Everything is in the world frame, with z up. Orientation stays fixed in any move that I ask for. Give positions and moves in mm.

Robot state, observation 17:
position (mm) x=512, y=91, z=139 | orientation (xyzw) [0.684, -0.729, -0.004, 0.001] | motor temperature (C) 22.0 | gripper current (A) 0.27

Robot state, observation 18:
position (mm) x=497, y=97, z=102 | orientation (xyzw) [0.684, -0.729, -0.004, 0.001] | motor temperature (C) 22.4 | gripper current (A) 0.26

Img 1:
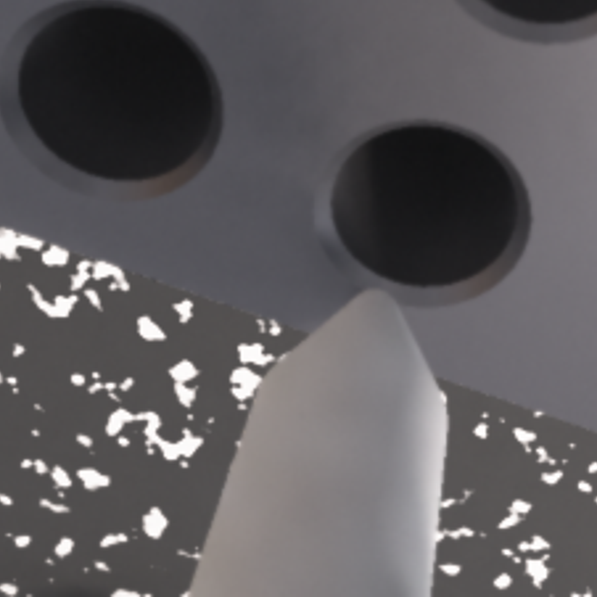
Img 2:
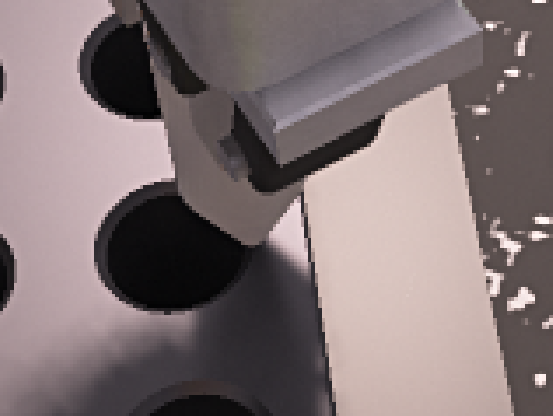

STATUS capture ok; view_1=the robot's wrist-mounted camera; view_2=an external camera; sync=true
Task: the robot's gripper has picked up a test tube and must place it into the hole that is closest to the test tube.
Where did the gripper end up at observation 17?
x=512, y=91, z=139
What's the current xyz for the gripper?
x=497, y=97, z=102
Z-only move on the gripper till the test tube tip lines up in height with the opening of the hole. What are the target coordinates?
x=497, y=97, z=100
